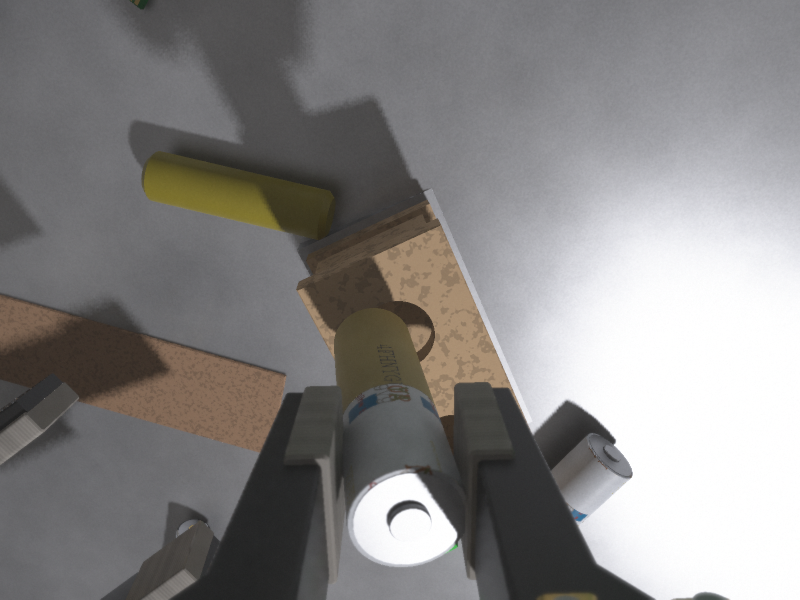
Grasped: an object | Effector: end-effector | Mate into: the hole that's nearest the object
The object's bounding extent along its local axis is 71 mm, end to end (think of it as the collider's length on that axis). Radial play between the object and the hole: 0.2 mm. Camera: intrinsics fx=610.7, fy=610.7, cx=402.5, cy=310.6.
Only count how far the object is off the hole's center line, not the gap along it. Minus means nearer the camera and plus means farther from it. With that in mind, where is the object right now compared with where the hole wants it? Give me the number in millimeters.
-3 mm

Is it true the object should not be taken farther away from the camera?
No

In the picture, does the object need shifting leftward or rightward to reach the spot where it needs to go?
It needs shifting rightward.

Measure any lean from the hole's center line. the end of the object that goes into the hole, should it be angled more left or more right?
right

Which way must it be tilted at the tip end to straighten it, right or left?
right

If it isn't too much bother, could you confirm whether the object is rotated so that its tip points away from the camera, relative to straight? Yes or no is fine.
No

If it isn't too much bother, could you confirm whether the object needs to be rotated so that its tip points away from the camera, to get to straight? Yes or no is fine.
Yes

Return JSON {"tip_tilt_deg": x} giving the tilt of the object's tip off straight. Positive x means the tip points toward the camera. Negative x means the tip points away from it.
{"tip_tilt_deg": 2}
